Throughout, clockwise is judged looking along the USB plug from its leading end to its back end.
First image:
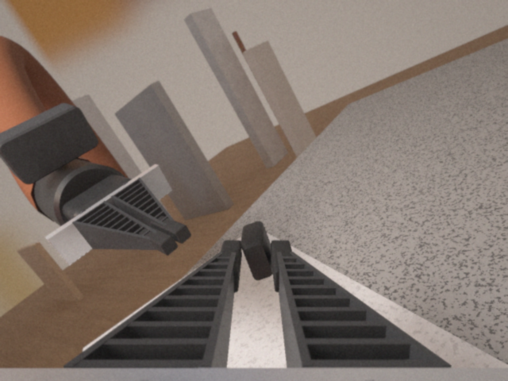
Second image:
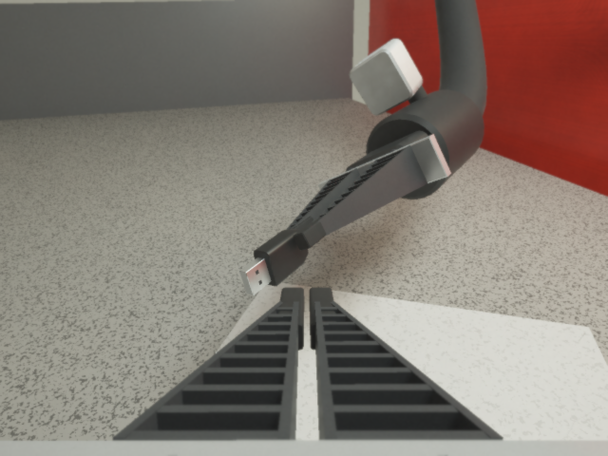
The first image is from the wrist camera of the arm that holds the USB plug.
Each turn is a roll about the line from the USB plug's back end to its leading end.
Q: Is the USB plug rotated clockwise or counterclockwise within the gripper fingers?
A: clockwise
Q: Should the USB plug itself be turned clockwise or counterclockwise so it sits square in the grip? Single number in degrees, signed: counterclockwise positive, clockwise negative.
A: 19
